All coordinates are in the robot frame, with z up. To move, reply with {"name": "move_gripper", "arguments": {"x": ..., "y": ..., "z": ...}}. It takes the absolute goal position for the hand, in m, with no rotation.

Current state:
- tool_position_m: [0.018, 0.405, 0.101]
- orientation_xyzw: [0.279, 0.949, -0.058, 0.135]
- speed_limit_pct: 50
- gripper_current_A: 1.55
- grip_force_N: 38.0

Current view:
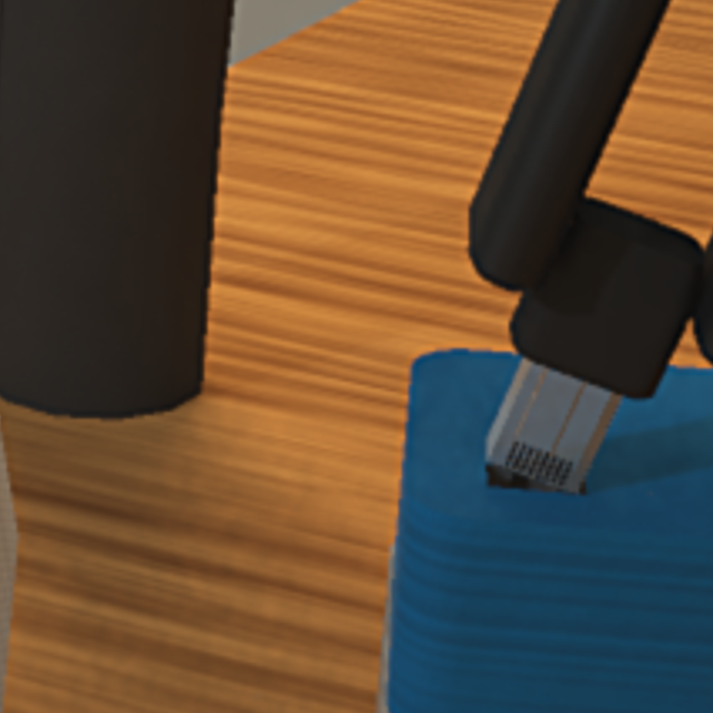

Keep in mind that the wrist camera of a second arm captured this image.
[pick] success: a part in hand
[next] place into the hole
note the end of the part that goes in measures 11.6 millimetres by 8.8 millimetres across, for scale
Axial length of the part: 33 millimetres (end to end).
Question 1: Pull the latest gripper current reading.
1.55 A
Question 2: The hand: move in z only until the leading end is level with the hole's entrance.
{"name": "move_gripper", "arguments": {"x": 0.018, "y": 0.405, "z": 0.099}}
